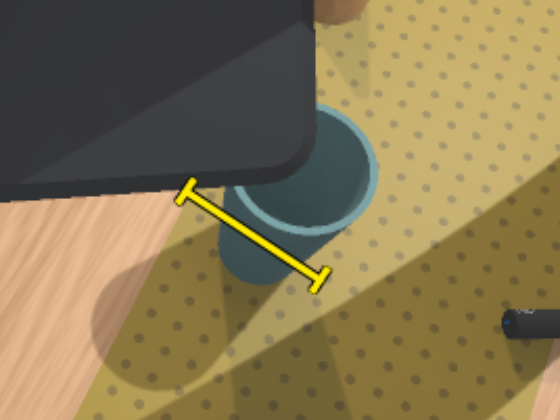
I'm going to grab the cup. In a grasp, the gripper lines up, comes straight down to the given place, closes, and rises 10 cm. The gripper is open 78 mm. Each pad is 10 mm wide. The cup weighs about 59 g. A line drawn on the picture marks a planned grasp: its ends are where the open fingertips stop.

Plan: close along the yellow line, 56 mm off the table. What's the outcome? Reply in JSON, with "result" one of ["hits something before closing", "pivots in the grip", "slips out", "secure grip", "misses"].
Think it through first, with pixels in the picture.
Open fingertips: [185, 191] and [320, 280]
Way in: clear.
The fingers overlap it by 46 mm from their tips.
Width at the pads: 56 mm
Once gripped, the pads press on it about 20° from head-on.
Weight: about 59 g
Center of mass: [277, 211], 22 mm horizontally from the middle of where it's gripped
The pads can hold that.
Answer: {"result": "secure grip"}
